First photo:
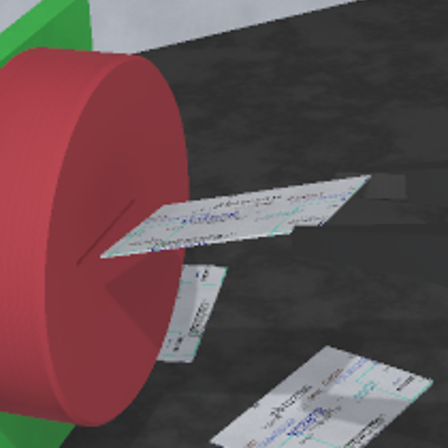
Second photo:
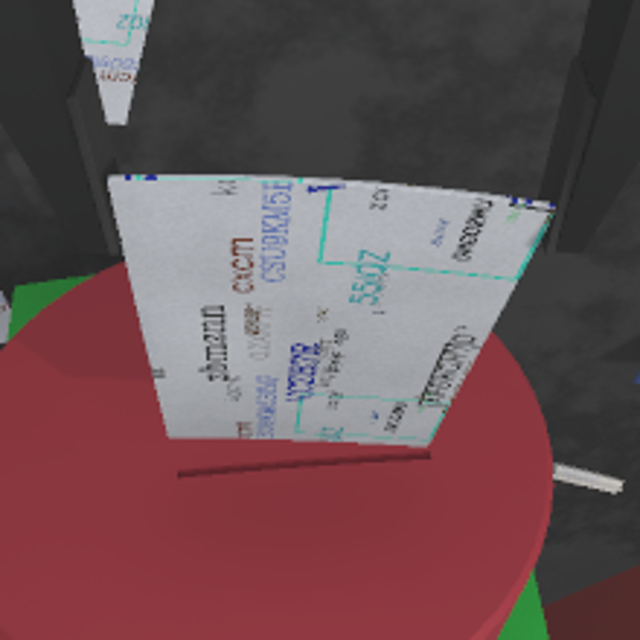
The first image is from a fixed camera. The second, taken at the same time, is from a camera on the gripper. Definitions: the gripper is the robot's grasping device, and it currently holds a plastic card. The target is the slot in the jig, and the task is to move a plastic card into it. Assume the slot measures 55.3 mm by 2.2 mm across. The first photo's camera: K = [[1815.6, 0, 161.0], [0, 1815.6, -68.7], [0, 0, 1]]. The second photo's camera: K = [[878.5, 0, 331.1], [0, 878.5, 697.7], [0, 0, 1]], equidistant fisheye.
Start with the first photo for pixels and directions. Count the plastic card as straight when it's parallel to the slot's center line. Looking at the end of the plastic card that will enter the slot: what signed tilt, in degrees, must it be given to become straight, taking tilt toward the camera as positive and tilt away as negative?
8°

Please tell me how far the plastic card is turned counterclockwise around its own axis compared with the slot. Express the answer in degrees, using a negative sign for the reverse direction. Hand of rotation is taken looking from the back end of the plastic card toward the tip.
-6

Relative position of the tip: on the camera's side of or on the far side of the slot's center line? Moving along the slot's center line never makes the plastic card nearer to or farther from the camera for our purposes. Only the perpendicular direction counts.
far side
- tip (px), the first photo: (132, 231)
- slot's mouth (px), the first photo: (107, 230)
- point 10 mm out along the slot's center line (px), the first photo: (132, 233)
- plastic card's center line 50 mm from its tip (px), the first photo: (253, 214)
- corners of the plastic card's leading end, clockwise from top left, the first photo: (101, 254), (161, 206), (162, 208), (101, 257)
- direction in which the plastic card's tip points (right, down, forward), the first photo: [-0.87, 0.20, 0.46]
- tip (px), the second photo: (298, 438)
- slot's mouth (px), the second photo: (305, 462)
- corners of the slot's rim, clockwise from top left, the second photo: (178, 469), (429, 451), (430, 459), (178, 478)
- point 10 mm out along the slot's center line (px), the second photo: (306, 435)
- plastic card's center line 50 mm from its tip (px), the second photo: (315, 322)
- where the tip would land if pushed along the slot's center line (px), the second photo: (298, 464)
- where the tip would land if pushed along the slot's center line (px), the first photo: (109, 228)

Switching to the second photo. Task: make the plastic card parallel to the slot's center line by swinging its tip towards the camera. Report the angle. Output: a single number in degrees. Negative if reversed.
15

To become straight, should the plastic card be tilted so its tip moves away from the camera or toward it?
It should be tilted so its tip moves toward the camera.
